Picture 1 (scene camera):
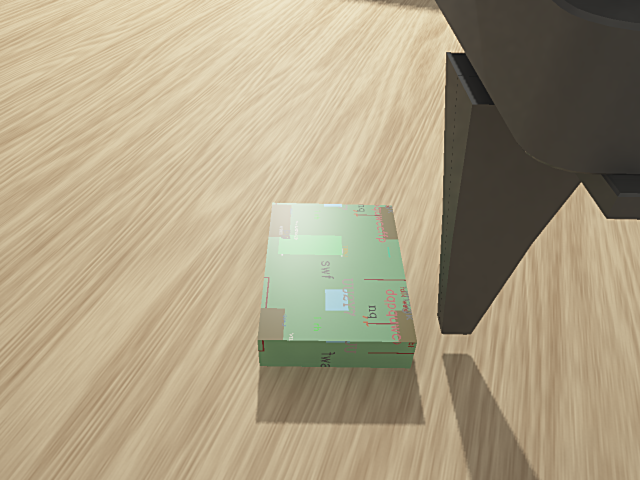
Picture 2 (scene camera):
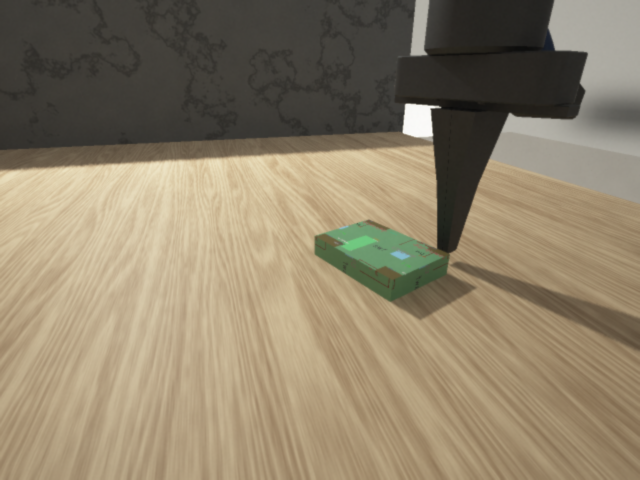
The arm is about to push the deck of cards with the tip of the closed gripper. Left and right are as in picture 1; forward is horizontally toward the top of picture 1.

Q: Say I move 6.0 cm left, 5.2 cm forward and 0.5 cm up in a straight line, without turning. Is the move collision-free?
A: No
